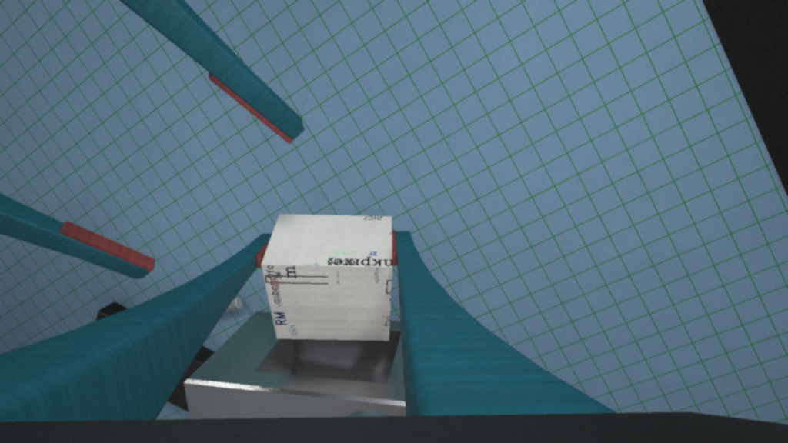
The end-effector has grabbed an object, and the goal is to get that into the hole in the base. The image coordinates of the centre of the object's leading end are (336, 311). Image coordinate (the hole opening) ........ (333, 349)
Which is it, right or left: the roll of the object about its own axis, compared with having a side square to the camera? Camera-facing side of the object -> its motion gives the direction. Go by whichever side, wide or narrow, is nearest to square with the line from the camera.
left
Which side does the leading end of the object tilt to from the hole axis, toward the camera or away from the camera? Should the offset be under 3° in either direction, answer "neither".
away
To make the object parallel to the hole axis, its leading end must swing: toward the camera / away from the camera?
toward
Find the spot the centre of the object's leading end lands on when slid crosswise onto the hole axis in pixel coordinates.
(331, 318)
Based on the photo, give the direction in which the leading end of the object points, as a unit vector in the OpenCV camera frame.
[-0.03, 0.80, 0.59]
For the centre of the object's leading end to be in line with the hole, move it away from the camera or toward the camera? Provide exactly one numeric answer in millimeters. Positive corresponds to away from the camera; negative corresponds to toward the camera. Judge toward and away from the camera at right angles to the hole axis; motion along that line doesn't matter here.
-5
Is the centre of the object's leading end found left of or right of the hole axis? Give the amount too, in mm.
2 mm right
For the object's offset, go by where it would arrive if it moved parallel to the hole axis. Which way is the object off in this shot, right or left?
It's off to the right.
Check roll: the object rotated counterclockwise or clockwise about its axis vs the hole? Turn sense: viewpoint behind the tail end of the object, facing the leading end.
counterclockwise
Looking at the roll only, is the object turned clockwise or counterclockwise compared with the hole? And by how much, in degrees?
10° counterclockwise
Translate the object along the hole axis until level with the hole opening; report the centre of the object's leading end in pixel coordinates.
(338, 341)
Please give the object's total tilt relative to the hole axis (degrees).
22
